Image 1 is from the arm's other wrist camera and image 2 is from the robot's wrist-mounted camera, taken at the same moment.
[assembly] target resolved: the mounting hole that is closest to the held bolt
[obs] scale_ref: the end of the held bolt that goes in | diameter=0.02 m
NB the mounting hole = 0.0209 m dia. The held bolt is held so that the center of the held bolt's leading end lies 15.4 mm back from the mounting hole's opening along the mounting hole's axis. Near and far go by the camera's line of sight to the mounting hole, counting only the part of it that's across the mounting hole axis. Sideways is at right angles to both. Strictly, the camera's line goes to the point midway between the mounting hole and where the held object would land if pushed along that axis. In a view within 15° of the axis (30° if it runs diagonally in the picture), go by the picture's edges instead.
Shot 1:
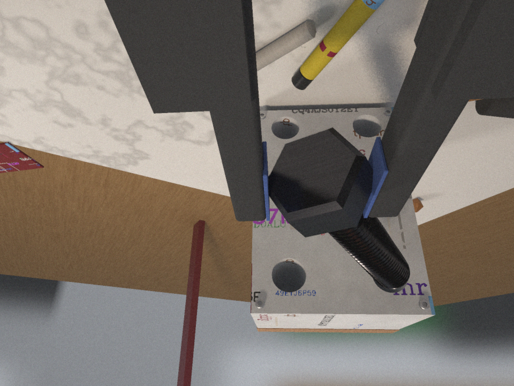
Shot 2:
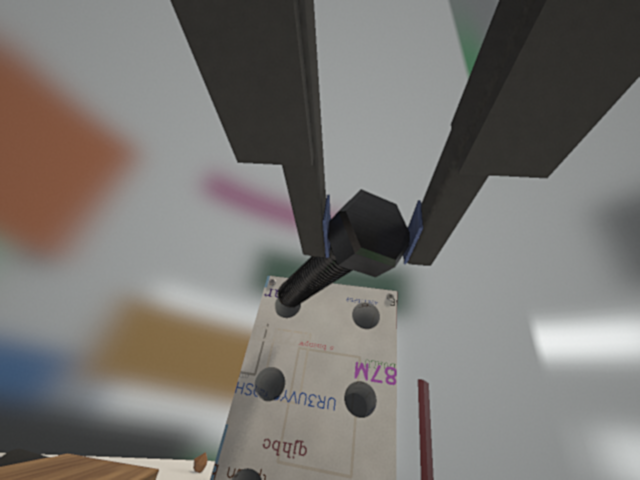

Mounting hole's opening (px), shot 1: x=389, y=275
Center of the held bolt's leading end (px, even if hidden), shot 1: x=392, y=272
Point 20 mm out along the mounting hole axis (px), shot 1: x=399, y=265
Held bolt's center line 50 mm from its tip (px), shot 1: x=366, y=241
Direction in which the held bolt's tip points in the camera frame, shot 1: [0.51, 0.45, 0.73]
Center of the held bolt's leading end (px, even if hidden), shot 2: x=289, y=294
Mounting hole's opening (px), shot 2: x=287, y=305
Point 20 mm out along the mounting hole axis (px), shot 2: x=283, y=294
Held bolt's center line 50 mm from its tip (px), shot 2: x=316, y=274
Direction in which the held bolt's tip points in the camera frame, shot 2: [-0.40, 0.40, 0.82]
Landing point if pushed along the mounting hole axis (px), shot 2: x=292, y=302
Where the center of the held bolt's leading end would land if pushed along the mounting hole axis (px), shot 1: x=384, y=278
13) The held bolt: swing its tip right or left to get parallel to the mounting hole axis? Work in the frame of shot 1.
Left
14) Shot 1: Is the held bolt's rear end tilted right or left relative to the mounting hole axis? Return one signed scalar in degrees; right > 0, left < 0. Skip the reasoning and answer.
-27
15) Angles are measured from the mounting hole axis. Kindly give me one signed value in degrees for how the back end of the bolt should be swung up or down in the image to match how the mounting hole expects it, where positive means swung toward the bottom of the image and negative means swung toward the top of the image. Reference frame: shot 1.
+4°
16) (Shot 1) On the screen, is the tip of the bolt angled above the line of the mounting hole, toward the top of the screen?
No
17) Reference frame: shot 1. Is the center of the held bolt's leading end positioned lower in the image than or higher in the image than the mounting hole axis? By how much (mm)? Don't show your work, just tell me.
Lower, 2 mm
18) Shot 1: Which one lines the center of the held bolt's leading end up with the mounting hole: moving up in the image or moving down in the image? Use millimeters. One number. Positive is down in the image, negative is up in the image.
-2
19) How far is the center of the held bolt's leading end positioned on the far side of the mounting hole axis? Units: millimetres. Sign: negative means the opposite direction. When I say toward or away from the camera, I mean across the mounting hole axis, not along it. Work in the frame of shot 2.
0
